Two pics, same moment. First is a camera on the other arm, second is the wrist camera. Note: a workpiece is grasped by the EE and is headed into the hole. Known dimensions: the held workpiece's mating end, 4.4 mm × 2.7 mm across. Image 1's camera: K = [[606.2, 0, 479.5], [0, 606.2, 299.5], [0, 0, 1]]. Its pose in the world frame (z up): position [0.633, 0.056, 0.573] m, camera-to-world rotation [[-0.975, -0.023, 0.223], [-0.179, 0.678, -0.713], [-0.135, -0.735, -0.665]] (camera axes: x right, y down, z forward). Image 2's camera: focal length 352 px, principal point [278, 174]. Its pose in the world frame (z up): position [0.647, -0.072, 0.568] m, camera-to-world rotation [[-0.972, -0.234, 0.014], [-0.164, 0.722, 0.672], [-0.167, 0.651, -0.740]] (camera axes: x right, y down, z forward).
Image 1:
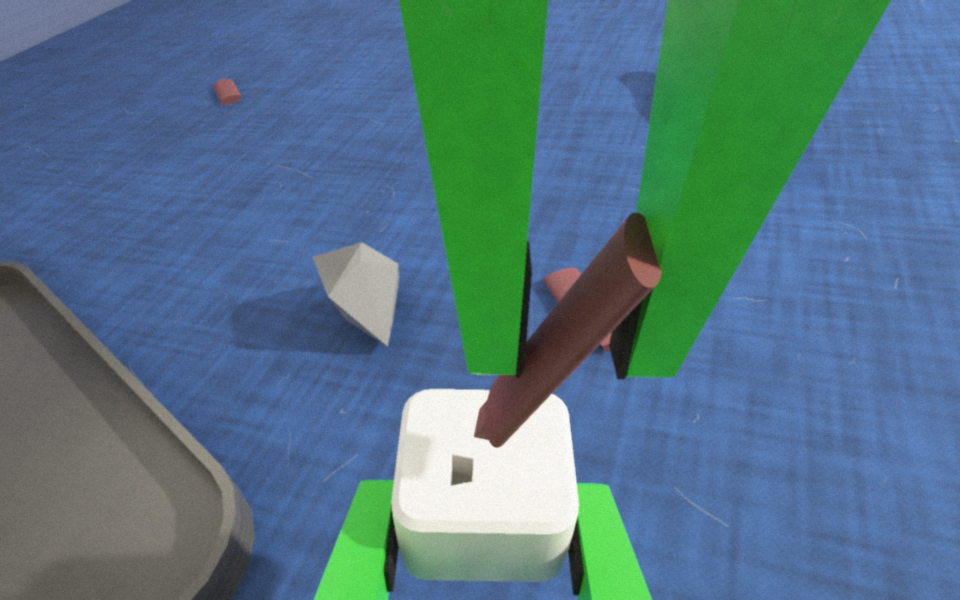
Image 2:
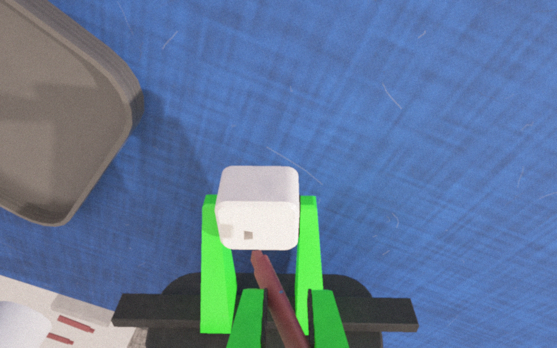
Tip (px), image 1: [484, 427]
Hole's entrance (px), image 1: [461, 469]
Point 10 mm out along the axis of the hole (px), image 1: [461, 426]
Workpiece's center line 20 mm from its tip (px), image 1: [567, 333]
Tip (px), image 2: [255, 254]
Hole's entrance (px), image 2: [247, 235]
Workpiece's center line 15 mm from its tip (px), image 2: [276, 300]
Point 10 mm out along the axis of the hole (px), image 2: [244, 264]
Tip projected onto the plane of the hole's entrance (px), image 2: [257, 232]
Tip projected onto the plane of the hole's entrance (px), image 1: [483, 460]

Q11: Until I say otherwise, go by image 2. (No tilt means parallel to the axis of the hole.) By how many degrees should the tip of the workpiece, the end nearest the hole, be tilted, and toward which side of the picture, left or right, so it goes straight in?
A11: 25° to the right

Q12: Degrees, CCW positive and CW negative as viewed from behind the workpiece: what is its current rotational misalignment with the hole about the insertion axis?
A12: -9°

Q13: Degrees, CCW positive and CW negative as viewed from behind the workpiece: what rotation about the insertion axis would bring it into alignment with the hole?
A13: 9°

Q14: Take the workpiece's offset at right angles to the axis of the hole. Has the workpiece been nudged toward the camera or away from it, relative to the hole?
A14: Toward it

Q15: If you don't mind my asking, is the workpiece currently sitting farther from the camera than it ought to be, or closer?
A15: closer

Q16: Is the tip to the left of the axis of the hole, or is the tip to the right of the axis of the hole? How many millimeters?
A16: 2.8 mm right

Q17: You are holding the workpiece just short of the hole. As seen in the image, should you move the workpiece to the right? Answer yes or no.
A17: No
